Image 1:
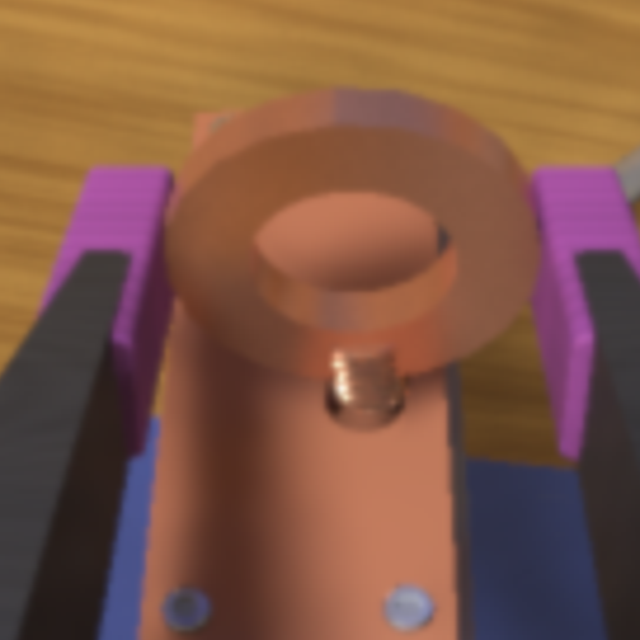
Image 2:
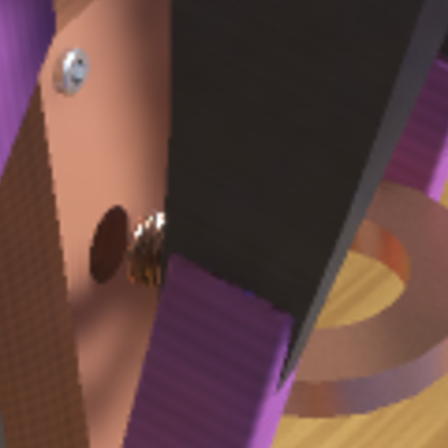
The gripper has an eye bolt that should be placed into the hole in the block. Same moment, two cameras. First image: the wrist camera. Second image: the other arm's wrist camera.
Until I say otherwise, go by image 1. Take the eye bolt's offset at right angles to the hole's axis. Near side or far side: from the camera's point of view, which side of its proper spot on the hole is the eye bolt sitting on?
Near side
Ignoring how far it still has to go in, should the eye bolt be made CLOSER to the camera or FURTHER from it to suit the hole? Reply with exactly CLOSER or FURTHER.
FURTHER
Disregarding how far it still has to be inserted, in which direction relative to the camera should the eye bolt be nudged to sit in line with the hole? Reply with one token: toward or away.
away
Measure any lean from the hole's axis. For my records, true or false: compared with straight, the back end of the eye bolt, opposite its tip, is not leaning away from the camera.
False
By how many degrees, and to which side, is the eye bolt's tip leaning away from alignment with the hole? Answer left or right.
3 degrees, right
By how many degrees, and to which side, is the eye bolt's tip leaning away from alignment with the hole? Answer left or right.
3 degrees, right
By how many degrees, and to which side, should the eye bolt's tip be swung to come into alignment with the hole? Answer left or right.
3 degrees, left
